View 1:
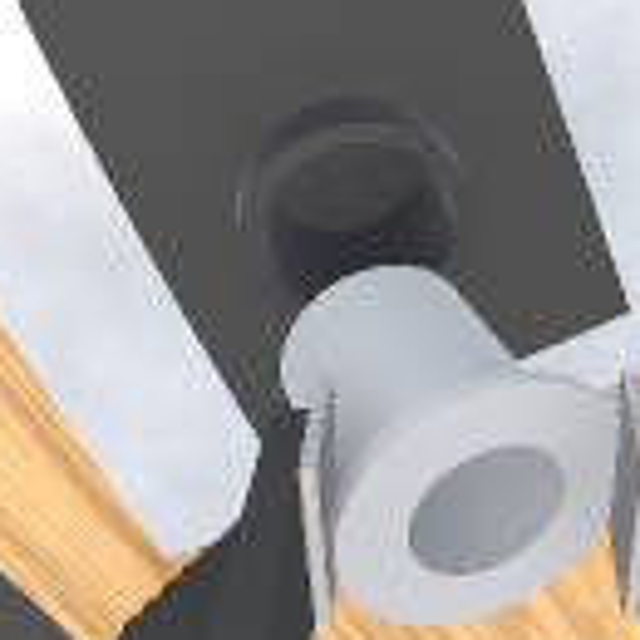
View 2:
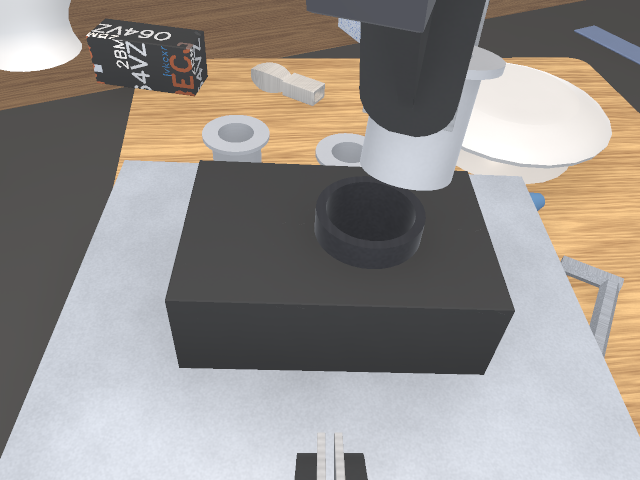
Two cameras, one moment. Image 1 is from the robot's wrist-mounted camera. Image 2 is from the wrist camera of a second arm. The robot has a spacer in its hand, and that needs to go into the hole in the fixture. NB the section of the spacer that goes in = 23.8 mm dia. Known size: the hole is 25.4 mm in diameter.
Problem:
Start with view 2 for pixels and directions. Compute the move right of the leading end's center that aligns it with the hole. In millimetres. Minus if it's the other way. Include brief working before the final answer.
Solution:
Leading end at [405, 168], hole at [370, 209]
Gap along the axis ≈ 16.7 mm
Pushed straight in, it lands at [395, 217]
Its miss has a component of 25.7 px right
Scale that way ≈ 3.59 px/mm
Offset = 25.7 / 3.59 = 7.2 mm
Answer: -7.2

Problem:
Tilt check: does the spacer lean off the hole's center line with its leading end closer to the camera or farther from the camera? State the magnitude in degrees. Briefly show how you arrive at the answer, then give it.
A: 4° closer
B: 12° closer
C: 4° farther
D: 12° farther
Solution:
Leading end at [405, 168]
10 mm back along its center line: [414, 132]
If it were straight, that would be at [412, 135]
The difference has a component of 4.7 px farther from the camera
At about 2.19 px/mm, that's 4.7 / 2.19 = 2.1 mm
Its rear end leans asin(2.1 / 10) = 12° that way, so its leading end points closer to the camera
Answer: B

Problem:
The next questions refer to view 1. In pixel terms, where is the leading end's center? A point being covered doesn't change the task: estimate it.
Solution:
[377, 351]

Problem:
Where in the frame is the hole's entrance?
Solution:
[359, 232]

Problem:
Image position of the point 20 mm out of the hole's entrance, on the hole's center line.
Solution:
[382, 316]

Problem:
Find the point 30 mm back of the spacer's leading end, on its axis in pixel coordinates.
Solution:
[487, 511]

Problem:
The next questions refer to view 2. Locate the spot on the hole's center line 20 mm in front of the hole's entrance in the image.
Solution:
[380, 150]

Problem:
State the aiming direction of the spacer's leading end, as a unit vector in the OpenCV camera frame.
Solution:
[-0.14, 0.84, 0.53]

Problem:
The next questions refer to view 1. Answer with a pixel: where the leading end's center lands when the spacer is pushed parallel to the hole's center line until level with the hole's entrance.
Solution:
[359, 280]

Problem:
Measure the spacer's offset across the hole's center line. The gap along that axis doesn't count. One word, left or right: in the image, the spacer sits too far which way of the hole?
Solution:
left
